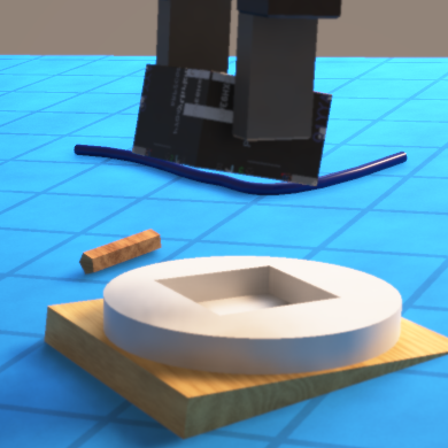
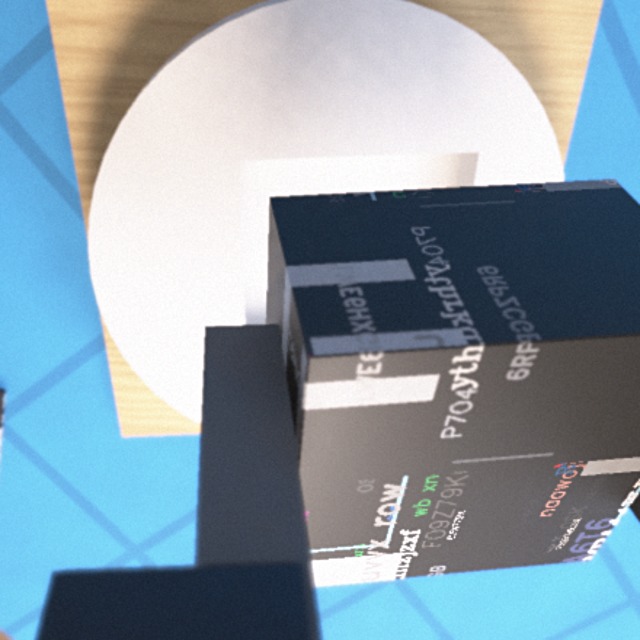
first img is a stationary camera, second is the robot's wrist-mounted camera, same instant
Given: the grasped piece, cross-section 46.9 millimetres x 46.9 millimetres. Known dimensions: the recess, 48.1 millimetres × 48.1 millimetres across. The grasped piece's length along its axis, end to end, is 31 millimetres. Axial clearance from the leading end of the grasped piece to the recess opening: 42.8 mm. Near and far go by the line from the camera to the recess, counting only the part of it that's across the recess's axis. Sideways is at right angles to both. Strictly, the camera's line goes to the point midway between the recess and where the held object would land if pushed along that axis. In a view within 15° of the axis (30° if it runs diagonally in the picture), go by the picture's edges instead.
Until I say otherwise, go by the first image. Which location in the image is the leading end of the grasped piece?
(222, 169)

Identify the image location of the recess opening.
(246, 288)

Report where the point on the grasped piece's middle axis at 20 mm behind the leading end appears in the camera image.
(232, 111)

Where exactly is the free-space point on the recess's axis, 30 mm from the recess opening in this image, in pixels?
(248, 204)

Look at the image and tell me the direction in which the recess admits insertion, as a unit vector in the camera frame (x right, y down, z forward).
[-0.03, 0.97, 0.22]

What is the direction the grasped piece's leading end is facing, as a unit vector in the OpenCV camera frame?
[-0.17, 0.98, 0.06]

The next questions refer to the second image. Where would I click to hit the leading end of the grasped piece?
(412, 323)

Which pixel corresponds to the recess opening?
(352, 269)

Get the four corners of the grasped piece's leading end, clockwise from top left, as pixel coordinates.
(268, 195), (613, 177), (513, 412), (262, 431)

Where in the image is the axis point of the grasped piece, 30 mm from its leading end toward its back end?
(477, 474)

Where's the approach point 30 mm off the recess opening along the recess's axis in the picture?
(379, 335)

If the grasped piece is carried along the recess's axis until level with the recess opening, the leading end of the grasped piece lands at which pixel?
(364, 228)

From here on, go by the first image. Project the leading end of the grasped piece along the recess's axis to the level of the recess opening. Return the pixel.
(220, 290)

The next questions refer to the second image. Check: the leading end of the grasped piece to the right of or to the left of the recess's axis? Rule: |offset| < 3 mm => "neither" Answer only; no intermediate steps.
right

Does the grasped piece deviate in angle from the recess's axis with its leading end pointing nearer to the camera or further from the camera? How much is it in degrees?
nearer, 12 degrees

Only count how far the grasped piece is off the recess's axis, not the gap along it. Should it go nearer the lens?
No

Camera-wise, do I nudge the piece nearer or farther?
farther
